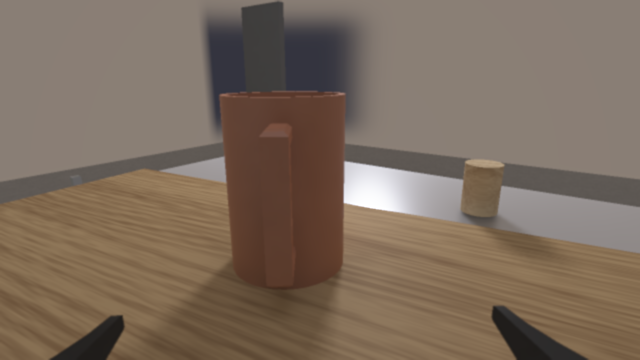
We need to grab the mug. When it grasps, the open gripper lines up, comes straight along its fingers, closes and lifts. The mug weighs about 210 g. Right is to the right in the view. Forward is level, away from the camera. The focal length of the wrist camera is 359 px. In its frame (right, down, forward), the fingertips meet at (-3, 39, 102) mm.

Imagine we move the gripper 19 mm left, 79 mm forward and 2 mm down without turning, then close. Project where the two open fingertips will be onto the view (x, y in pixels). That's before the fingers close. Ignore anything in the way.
(170, 220) and (381, 216)

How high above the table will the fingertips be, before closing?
43 mm

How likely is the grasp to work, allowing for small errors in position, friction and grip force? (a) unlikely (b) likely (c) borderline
b

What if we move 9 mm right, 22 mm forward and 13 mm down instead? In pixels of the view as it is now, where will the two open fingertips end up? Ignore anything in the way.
(187, 312) and (482, 304)

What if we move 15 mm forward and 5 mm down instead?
(151, 303) and (469, 295)

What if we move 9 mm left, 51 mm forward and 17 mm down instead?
(170, 277) and (412, 271)

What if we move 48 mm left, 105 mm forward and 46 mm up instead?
(124, 116) and (322, 115)

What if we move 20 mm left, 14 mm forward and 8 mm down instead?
(86, 313) and (408, 305)
